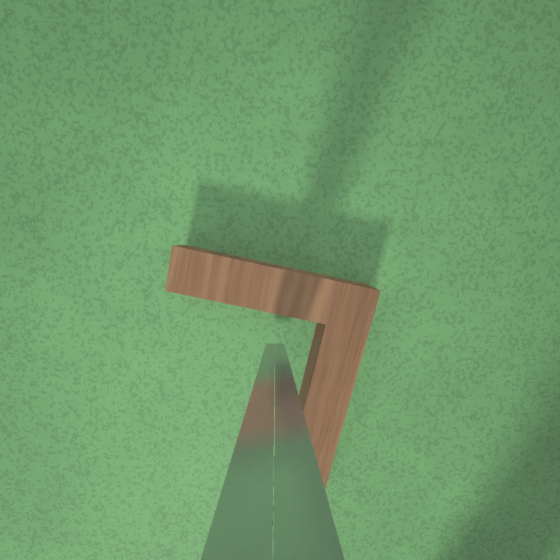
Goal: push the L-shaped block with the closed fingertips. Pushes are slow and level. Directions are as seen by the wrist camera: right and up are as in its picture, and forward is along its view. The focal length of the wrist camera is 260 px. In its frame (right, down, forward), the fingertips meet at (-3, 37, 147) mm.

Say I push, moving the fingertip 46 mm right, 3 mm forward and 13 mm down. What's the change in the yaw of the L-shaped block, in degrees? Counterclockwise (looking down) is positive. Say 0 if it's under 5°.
0
